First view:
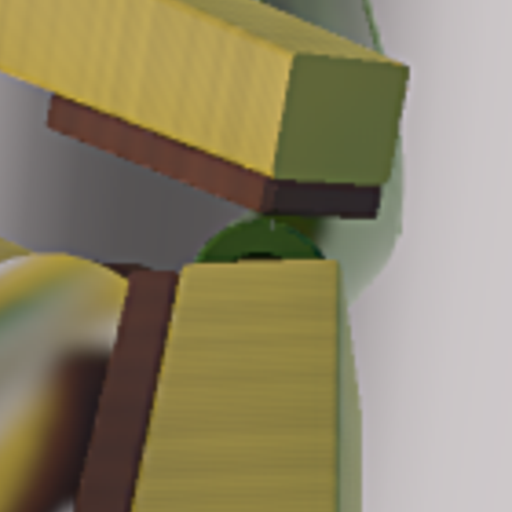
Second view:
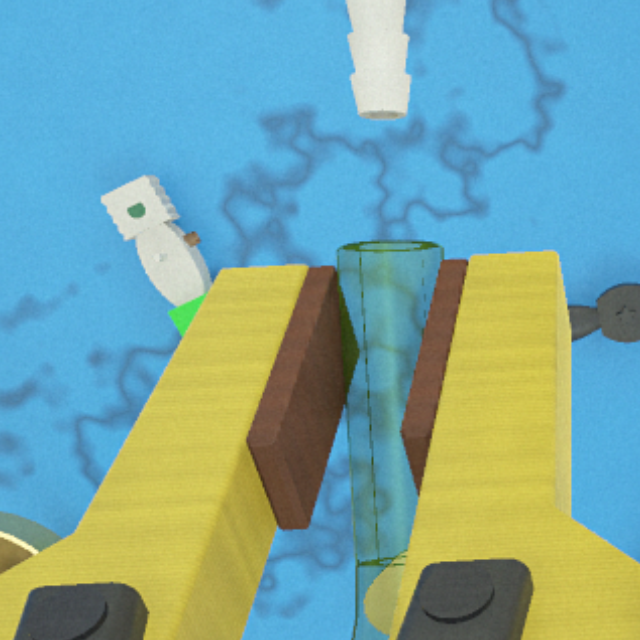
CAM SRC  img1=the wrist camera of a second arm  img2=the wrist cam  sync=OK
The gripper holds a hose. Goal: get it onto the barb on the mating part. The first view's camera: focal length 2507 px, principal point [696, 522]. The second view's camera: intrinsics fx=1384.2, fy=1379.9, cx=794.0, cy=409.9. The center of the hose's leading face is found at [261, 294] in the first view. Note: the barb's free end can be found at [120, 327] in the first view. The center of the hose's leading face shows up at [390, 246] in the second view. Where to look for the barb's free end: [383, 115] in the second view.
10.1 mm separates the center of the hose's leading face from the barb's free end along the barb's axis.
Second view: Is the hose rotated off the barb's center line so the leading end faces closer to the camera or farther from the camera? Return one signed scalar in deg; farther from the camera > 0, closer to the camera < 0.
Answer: 0

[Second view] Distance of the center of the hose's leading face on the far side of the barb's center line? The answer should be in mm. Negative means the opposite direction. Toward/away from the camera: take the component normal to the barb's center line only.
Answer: +6

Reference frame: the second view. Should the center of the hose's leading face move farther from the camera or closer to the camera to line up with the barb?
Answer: closer
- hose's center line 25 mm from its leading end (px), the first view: [327, 235]
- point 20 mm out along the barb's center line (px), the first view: [195, 272]
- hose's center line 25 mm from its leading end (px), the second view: [407, 532]
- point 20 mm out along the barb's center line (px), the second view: [397, 356]
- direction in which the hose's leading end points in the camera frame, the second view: [-0.06, -1.00, -0.01]
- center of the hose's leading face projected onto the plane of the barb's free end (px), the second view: [383, 130]
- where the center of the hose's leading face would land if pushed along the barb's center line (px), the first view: [228, 324]
